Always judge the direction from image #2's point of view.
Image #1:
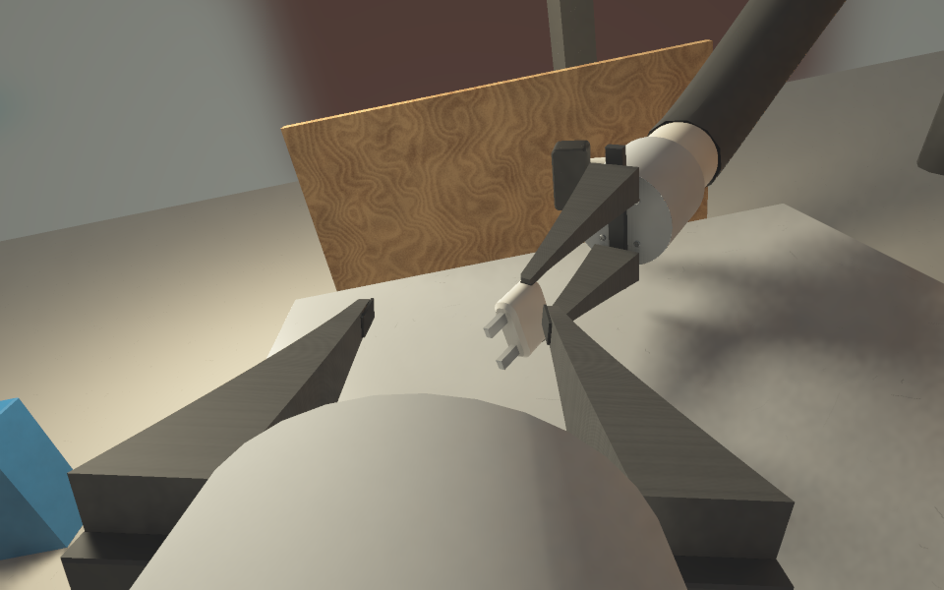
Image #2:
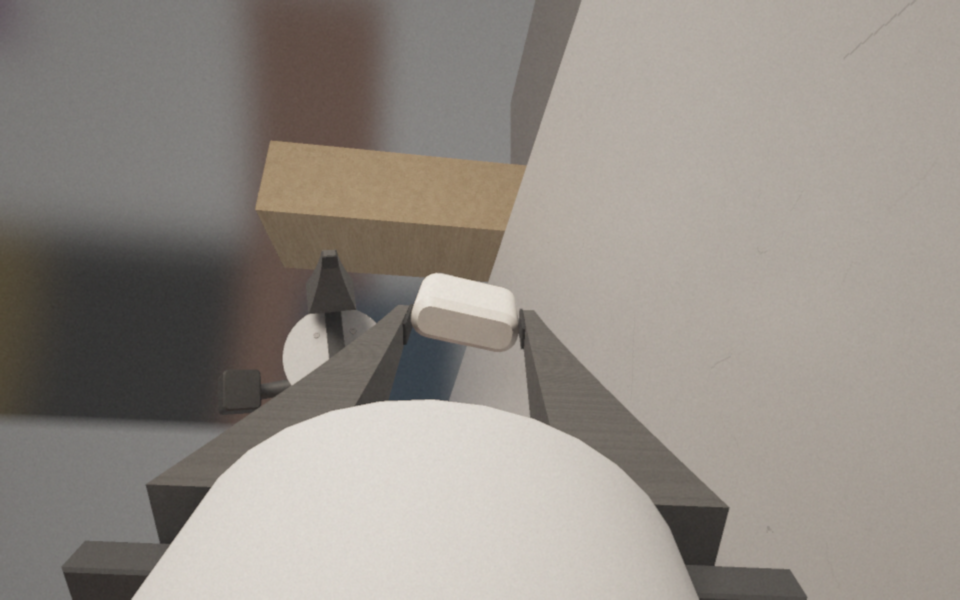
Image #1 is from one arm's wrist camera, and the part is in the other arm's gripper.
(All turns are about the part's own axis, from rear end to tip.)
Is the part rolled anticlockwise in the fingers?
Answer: no
